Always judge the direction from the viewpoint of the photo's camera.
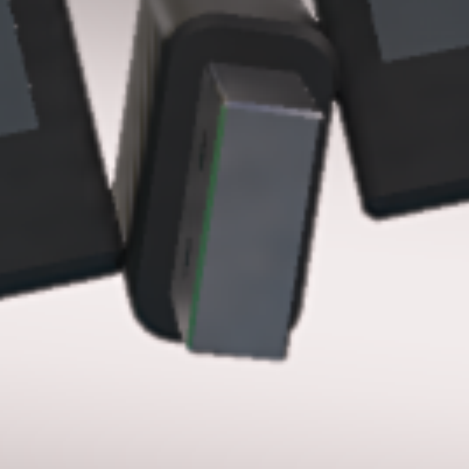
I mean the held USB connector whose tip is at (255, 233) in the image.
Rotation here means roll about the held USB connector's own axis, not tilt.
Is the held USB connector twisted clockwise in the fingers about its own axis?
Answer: yes
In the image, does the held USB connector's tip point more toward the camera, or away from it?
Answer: toward
